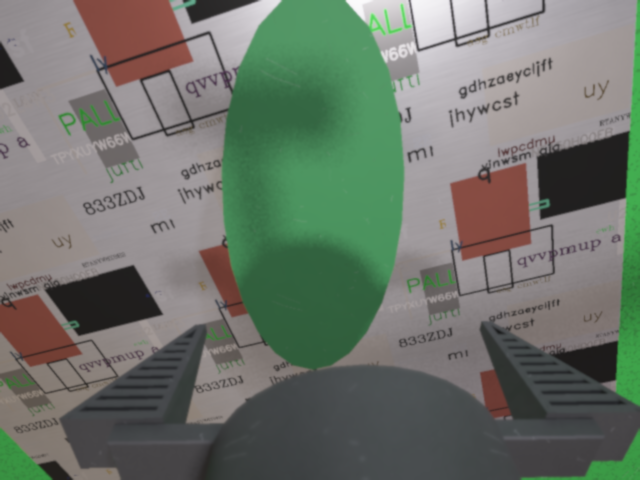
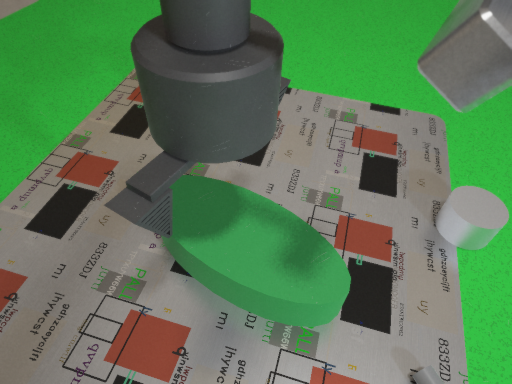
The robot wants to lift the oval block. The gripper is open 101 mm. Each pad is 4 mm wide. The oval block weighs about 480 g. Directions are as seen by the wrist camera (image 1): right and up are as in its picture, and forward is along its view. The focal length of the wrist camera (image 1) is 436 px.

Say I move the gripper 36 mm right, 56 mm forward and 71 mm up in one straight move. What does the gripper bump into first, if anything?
The oval block

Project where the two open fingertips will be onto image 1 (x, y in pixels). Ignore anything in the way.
(308, 161) and (512, 160)
